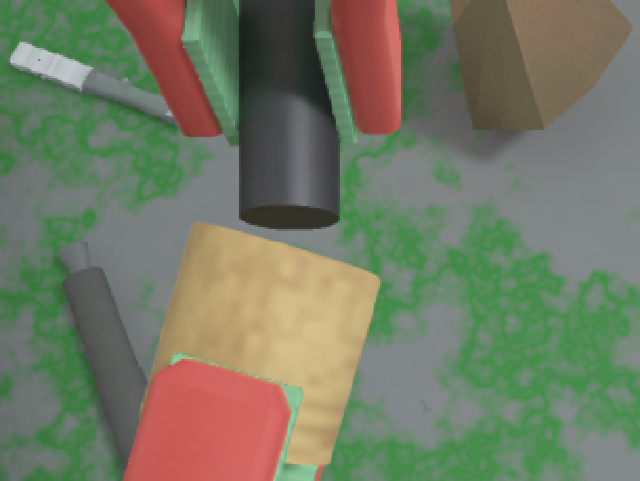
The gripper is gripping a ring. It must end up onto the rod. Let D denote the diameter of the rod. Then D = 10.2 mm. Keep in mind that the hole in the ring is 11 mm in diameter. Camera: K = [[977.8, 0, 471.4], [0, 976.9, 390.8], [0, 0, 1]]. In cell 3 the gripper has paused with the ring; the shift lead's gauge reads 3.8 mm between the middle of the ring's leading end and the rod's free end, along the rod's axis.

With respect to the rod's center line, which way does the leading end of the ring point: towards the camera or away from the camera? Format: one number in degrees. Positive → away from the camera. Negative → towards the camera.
-10
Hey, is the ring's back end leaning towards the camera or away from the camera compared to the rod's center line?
Away
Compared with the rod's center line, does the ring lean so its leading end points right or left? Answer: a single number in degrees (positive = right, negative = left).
16
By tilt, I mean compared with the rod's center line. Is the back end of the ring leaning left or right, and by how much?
Left, 16°
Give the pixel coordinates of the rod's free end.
(289, 218)
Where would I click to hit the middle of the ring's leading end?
(289, 250)
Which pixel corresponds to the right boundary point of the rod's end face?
(339, 219)
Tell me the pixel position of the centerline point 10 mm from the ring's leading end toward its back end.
(262, 346)
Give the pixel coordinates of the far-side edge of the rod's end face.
(289, 230)
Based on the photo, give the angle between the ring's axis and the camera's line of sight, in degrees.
87°
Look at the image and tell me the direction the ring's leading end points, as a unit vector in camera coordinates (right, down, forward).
[0.28, -0.96, -0.03]
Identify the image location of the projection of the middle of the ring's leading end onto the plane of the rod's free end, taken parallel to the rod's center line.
(289, 214)
